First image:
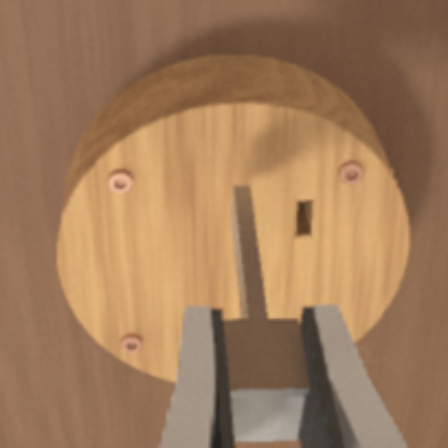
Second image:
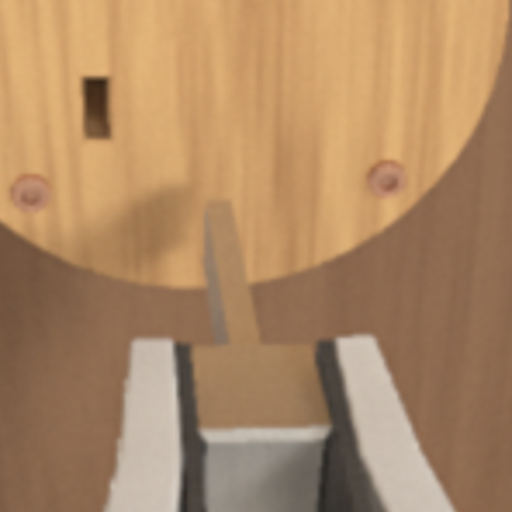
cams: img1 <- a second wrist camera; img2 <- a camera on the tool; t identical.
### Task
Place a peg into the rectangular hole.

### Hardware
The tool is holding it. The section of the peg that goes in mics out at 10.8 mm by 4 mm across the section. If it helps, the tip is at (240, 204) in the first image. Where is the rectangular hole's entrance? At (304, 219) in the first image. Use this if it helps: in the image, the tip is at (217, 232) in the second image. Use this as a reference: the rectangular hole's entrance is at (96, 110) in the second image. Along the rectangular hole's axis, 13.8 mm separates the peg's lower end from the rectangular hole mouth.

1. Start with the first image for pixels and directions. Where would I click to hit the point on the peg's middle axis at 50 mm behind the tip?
(259, 362)
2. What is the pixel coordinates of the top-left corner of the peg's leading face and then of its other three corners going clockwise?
(233, 186), (250, 185), (247, 221), (231, 221)
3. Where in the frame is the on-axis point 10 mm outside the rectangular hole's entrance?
(310, 241)
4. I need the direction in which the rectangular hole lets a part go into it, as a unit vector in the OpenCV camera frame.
[0.00, -0.47, 0.88]
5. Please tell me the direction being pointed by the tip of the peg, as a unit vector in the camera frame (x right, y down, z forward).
[0.00, -0.54, 0.84]
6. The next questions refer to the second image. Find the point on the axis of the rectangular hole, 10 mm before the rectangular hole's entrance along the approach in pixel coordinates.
(96, 140)
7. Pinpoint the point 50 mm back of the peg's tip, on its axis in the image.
(249, 417)
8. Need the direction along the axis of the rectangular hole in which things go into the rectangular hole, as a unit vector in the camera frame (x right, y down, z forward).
[0.00, -0.41, 0.91]
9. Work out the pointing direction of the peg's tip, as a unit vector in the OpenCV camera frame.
[0.00, -0.33, 0.94]
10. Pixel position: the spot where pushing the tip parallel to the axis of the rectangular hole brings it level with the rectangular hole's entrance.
(210, 187)
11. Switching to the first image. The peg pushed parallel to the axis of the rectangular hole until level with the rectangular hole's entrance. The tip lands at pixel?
(236, 173)
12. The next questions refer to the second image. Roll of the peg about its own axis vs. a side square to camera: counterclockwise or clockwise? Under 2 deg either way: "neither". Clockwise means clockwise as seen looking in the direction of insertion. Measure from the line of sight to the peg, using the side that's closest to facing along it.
clockwise
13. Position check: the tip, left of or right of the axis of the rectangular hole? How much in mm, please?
right, 17.0 mm
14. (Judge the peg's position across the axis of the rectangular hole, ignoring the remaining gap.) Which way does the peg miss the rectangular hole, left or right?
right
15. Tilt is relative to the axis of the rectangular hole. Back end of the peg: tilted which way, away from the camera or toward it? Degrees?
Toward the camera, 5°
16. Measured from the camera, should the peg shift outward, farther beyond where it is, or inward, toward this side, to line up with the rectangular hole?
Inward
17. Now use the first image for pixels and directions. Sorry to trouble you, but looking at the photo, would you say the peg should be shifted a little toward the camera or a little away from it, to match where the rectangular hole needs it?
away
